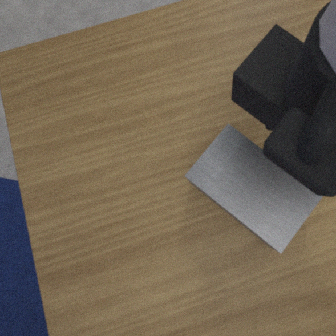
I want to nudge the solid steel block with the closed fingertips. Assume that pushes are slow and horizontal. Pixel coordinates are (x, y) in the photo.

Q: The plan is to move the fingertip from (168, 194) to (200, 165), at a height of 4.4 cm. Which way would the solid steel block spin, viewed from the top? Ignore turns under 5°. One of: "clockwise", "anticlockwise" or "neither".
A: clockwise
